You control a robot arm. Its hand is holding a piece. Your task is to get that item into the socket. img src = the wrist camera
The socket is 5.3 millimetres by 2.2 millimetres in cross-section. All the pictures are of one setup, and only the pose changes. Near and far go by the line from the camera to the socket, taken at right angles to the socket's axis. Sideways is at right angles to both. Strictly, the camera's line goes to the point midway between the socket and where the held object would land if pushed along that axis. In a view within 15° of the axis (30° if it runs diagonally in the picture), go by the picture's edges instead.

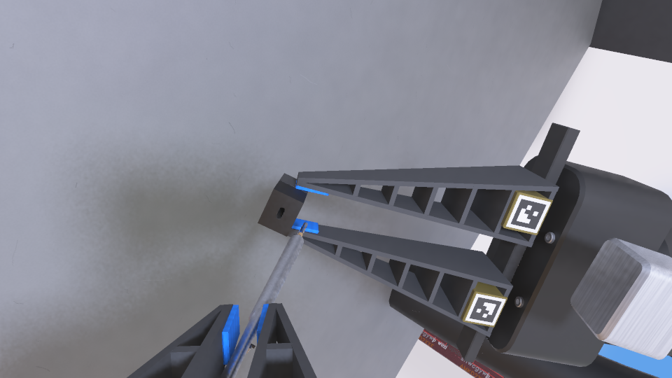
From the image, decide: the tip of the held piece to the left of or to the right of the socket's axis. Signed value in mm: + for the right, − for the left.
+11

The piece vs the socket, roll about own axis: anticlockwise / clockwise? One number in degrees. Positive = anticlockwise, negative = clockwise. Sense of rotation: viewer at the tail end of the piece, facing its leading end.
-4

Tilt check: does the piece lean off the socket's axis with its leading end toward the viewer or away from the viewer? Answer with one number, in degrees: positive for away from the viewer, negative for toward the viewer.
-10

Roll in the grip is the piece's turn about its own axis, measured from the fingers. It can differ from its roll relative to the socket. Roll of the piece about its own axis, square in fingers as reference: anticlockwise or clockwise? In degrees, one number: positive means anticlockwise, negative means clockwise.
-29

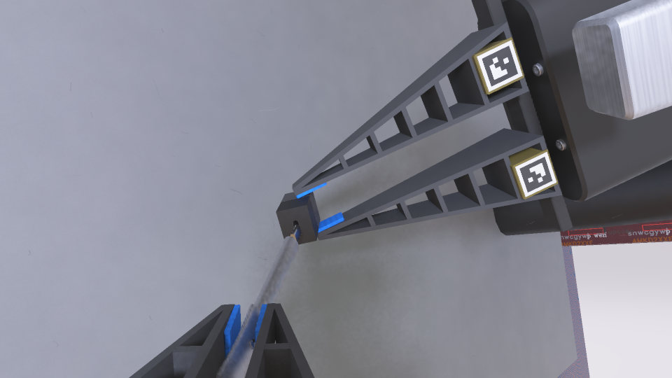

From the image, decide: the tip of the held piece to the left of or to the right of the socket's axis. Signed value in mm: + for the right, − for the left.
+1

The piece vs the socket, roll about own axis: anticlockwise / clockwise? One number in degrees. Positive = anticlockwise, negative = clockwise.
+1

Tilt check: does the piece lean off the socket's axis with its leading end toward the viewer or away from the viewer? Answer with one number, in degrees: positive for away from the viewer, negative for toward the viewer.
-8

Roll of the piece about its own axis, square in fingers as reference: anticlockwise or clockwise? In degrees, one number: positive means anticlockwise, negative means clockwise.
+16

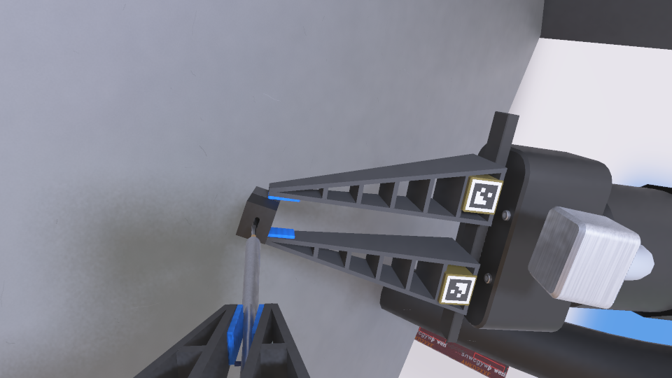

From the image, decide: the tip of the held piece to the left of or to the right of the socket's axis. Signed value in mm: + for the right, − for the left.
0

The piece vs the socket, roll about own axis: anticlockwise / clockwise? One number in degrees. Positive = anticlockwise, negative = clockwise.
+15

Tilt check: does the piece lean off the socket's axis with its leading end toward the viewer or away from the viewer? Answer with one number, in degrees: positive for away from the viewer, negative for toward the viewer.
-4

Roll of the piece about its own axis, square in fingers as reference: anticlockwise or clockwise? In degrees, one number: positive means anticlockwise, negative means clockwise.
-5

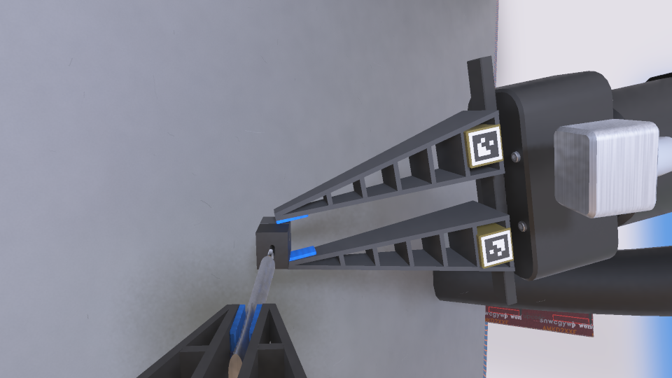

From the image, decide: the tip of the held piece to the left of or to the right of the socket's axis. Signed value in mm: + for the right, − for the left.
0

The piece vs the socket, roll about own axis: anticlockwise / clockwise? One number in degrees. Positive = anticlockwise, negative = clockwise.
0

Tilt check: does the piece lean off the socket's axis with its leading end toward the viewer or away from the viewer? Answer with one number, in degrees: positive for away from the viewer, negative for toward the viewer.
0

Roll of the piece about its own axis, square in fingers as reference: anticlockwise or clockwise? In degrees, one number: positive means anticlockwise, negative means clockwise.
0

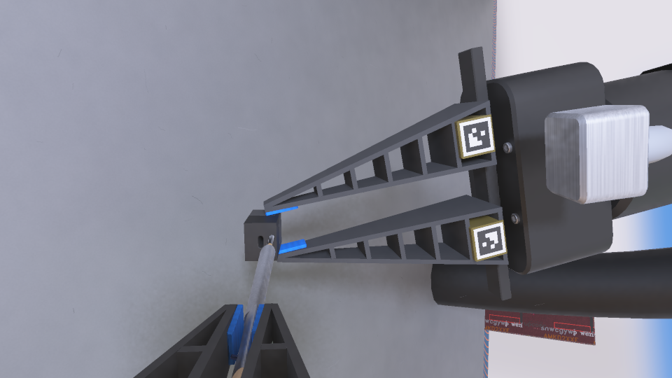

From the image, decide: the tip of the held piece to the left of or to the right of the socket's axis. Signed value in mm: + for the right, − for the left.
+4

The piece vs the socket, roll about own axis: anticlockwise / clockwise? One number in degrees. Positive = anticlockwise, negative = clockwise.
-20

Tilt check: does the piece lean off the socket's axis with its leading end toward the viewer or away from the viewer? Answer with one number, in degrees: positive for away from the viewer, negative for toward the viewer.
-7

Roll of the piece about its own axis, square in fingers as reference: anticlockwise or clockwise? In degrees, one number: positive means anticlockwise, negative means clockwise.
-20

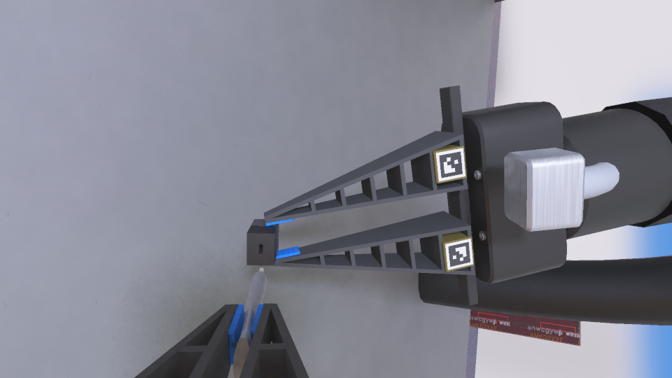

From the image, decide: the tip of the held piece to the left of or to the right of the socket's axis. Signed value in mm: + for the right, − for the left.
+4

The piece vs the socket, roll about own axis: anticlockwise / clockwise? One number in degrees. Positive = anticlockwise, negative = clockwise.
-4

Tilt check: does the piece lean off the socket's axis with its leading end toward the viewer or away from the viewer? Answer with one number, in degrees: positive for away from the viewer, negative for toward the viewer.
+9

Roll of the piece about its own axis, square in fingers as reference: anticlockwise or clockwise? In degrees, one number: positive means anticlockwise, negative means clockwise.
-6

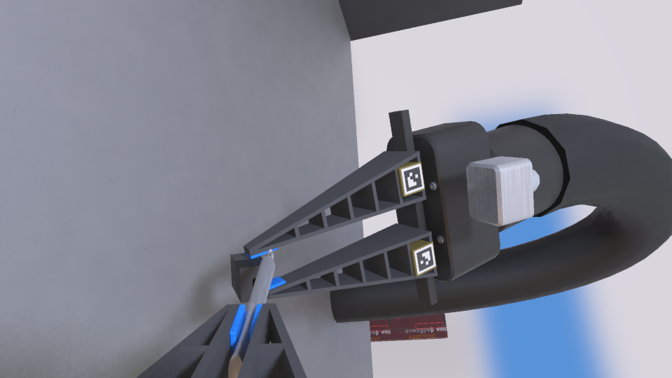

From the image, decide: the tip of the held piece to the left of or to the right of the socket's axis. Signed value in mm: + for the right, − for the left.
+3

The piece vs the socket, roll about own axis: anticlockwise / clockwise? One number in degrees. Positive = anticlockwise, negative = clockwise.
0

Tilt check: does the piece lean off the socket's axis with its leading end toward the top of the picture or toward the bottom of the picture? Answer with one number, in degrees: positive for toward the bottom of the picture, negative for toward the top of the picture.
-5

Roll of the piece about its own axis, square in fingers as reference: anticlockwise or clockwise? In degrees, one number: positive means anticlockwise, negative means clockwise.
0

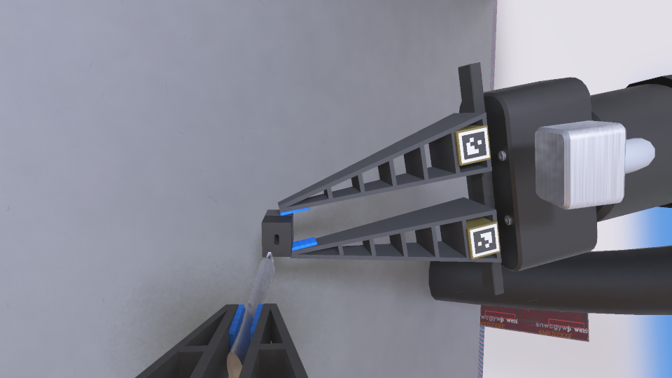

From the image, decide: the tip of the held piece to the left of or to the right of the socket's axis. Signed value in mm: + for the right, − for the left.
0

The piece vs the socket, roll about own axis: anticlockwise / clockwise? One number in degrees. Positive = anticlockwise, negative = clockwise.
+12

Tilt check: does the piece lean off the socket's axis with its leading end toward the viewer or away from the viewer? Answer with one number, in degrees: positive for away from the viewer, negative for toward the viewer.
+1

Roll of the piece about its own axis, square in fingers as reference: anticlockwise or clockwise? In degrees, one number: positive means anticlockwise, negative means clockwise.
+12
